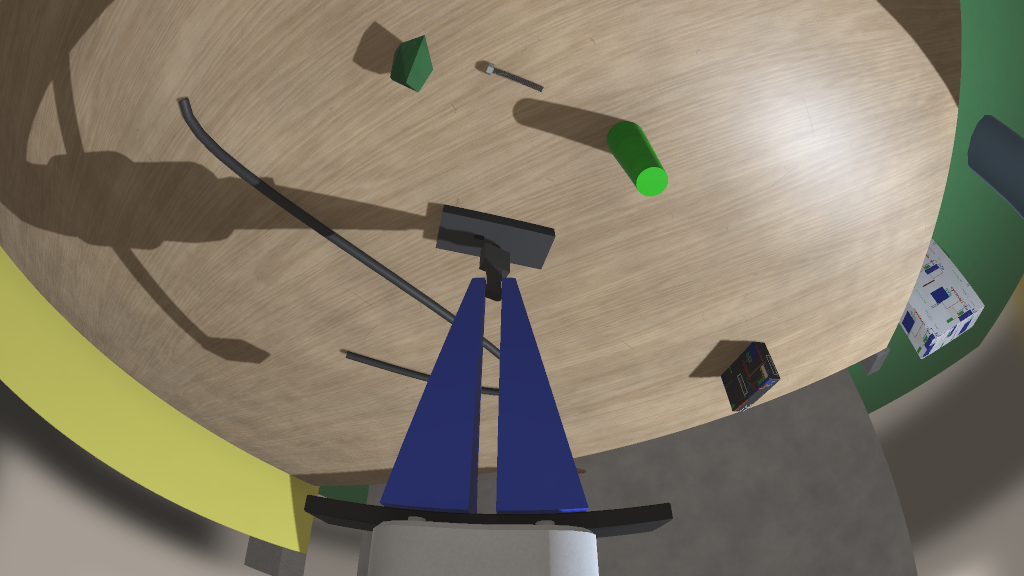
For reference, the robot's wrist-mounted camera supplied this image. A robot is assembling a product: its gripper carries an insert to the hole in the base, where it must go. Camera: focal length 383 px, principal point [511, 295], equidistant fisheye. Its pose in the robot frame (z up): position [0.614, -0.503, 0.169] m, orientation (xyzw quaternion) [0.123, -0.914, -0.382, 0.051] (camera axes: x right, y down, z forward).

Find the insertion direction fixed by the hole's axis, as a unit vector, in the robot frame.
[0.00, 0.00, -1.00]
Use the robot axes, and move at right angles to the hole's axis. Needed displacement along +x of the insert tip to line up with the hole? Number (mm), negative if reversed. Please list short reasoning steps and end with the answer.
Move right ≈ -9.1 mm, along [-0.99, -0.16, 0.00]
Move farther from the camera ≈ -2.8 mm, along [-0.16, 0.99, 0.00]
x: -9.1 × -0.99 + -2.8 × -0.16 = 9.5 mm
Final answer: 9.5
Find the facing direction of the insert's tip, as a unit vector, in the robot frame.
[0.00, 0.00, -1.00]
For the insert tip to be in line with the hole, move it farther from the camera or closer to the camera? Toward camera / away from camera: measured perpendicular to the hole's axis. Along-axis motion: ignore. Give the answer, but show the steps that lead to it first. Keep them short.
Tip at [495, 244], hole at [479, 237]
Gap along the axis ≈ 1.7 mm
Pushed straight in, it lands at [496, 242]
Its miss has a component of 4.2 px farther from the camera
Scale that way ≈ 1.51 px/mm
Offset = 4.2 / 1.51 = 2.8 mm
Final answer: Closer
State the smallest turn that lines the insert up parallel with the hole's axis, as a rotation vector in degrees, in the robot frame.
[0, 0, 0]
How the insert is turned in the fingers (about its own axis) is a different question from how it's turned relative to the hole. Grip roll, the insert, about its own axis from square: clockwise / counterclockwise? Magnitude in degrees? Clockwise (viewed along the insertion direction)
Can't tell exactly from this view: somewhere between 44 degrees clockwise and 11 degrees clockwise. A closer look or another angle would help.
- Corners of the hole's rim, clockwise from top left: [474, 234], [484, 236], [483, 240], [473, 238]
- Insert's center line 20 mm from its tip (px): [494, 269]
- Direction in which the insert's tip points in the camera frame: [0.00, -0.71, 0.70]
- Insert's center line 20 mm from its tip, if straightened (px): [494, 269]
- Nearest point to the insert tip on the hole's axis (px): [479, 239]
